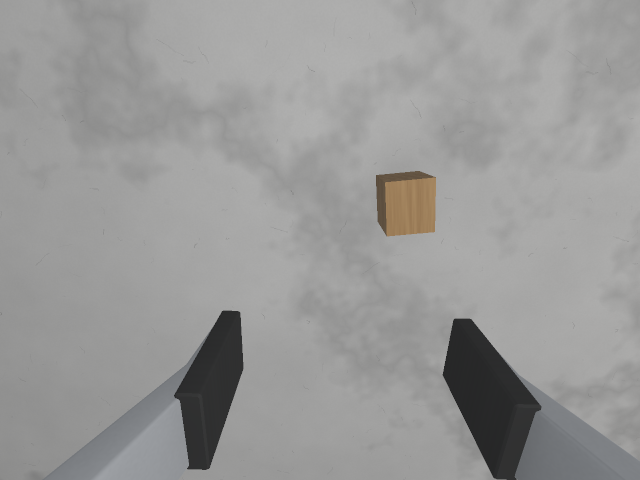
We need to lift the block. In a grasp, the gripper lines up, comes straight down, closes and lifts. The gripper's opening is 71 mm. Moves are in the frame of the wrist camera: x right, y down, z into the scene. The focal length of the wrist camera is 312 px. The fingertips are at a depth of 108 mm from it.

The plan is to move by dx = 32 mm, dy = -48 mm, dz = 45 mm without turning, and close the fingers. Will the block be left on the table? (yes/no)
no

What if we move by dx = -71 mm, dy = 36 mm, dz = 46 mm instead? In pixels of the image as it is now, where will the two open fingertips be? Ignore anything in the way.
(122, 384) and (266, 388)

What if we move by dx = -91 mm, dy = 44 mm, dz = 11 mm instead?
(10, 446) and (196, 452)

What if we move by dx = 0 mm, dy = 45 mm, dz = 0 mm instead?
(242, 470) and (447, 477)

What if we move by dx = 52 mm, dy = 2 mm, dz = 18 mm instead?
(382, 331) and (558, 337)

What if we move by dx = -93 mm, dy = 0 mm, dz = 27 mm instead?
(43, 320) and (206, 326)

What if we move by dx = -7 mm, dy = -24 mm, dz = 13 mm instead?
(232, 268) and (415, 274)

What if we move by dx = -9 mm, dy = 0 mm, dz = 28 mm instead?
(236, 320) and (399, 325)
